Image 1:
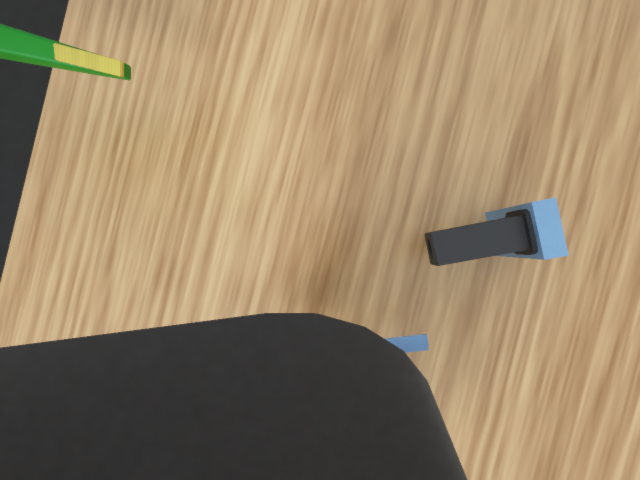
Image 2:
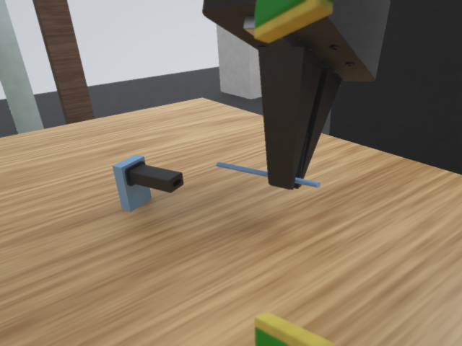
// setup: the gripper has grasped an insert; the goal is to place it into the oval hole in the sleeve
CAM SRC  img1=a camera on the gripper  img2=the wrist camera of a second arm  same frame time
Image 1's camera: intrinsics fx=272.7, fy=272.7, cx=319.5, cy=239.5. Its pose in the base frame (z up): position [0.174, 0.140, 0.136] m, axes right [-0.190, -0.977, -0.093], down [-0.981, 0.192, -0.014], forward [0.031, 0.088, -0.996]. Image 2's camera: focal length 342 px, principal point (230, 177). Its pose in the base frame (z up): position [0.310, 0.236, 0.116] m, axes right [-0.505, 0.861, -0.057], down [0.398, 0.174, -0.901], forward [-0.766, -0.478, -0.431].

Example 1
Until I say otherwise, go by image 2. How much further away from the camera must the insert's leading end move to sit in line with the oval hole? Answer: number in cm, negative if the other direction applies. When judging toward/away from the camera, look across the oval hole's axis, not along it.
-3.17

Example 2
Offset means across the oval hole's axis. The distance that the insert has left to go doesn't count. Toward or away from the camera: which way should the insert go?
Toward the camera

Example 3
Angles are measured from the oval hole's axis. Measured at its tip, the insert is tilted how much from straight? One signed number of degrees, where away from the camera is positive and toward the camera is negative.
+2°

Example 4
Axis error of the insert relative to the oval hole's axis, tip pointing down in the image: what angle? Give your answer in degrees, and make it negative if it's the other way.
-1

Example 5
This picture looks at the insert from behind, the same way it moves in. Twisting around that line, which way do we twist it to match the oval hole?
Counterclockwise.

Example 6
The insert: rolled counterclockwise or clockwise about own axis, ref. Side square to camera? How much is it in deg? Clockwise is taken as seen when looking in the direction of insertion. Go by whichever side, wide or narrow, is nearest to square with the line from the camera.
Hard to tell from this view: somewhere between 1 degree clockwise and 30 degrees counterclockwise. A closer look or another angle would help.

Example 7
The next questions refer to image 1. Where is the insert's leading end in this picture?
(426, 342)

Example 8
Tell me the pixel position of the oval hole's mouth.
(430, 249)

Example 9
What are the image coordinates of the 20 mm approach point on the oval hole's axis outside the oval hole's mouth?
(379, 258)

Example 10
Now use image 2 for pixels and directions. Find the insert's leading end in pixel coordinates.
(219, 164)

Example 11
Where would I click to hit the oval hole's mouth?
(176, 182)

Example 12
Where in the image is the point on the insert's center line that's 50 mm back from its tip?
(286, 178)

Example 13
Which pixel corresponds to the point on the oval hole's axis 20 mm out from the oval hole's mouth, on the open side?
(203, 188)

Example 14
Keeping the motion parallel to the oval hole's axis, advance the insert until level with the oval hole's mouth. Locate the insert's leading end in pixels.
(209, 162)

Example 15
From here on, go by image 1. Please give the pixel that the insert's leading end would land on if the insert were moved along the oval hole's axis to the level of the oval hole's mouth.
(448, 338)

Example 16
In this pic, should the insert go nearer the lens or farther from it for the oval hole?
Nearer
